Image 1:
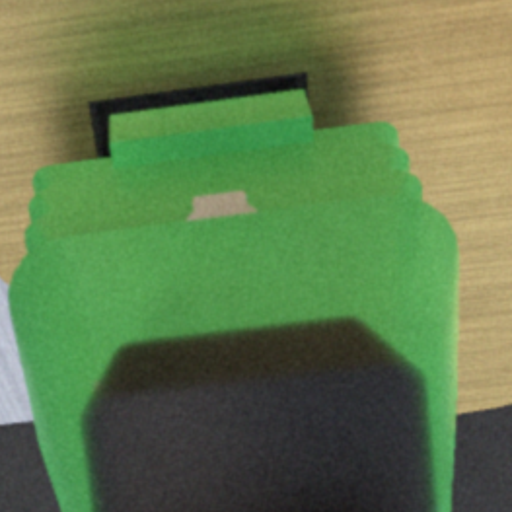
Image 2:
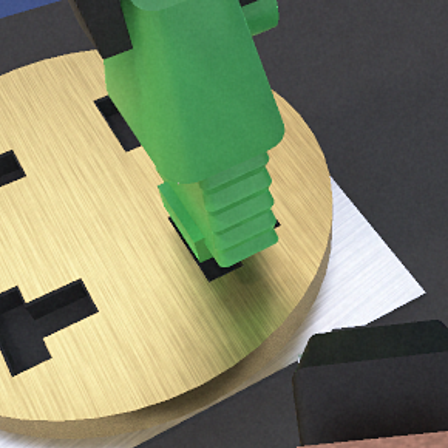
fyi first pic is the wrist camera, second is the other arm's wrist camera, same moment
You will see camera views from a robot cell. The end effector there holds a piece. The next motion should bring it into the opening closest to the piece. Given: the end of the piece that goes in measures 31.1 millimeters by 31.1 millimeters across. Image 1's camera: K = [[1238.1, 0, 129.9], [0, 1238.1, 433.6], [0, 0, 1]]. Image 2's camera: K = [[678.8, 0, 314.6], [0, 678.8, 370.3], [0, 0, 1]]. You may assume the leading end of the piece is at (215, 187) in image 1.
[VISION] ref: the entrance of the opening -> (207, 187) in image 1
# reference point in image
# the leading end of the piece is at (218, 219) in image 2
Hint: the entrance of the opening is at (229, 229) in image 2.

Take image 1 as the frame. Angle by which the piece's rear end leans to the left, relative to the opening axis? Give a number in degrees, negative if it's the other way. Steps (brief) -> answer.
Leading end at (215, 187)
30 mm back along its center line: (227, 272)
If it were straight, that would be at (226, 274)
The difference has a component of 0.7 px to the right
At about 6.75 px/mm, that's 0.7 / 6.75 = 0.1 mm
Its rear end leans asin(0.1 / 30) = 0° that way
Final answer: 0
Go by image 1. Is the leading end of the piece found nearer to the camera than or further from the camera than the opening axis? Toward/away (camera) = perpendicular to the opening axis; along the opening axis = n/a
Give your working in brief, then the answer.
Image 1: leading end at (215, 187), opening at (207, 187)
Image 2: leading end at (218, 219), opening at (229, 229)
Let g be the gap along the axis, d the offset away from image 1's camera, and s the offset to the right in image 1
s ≈ 1.3 mm
In image 1 it looks 0.2 mm out along the axis: 0.43 g + 0.9 d - 0.01 s = 0.2
In image 2 it looks 4.5 mm out along the axis: 0.64 g + 0.26 d + 0.72 s = 4.5
Solving: g = 6.8 mm, d = -3.0 mm
Final answer: nearer
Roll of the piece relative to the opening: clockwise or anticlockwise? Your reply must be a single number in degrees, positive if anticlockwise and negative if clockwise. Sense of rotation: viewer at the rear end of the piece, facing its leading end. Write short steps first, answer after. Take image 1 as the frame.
Across its leading end, its midline runs from (128, 198) to (303, 176)
Matched to the opening, that would run from (128, 198) to (303, 176)
So it's rolled about 0°
Final answer: 0
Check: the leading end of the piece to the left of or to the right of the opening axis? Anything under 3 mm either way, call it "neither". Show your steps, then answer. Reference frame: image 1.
Leading end at (215, 187), opening at (207, 187)
Gap along the axis ≈ 6.8 mm
Pushed straight in, it lands at (213, 170)
Its miss has a component of 7.5 px to the right
Scale that way ≈ 5.78 px/mm
Offset = 7.5 / 5.78 = 1.3 mm
Final answer: neither
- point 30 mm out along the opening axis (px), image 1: (217, 271)
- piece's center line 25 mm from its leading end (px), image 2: (208, 171)
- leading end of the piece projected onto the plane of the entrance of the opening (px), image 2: (221, 230)
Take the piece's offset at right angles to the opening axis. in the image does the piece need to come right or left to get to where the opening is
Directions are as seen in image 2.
right
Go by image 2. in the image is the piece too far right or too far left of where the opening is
too far left
